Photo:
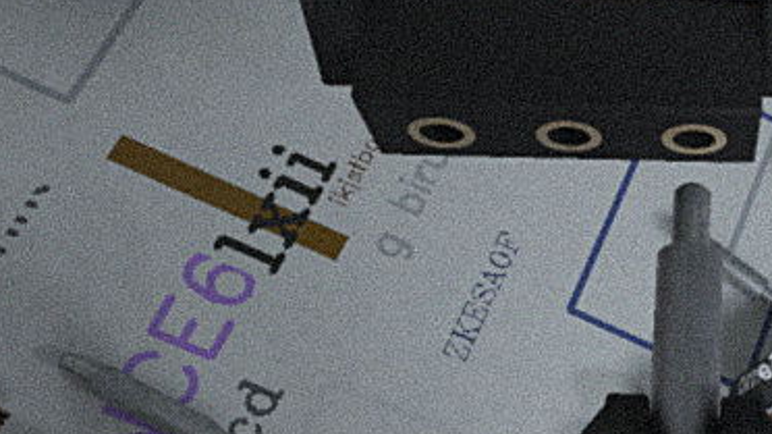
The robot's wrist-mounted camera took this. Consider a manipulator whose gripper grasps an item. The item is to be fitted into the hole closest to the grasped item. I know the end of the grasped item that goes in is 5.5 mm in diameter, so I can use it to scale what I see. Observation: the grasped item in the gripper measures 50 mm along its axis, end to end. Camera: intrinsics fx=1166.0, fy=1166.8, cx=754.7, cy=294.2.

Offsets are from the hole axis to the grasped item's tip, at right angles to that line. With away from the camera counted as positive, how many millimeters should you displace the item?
-4 mm
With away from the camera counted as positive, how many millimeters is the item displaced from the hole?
4 mm
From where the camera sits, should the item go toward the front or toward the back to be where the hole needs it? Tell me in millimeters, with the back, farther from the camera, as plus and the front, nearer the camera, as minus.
-4 mm
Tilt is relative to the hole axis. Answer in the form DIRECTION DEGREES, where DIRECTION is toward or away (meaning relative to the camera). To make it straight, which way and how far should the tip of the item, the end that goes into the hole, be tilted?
toward 6
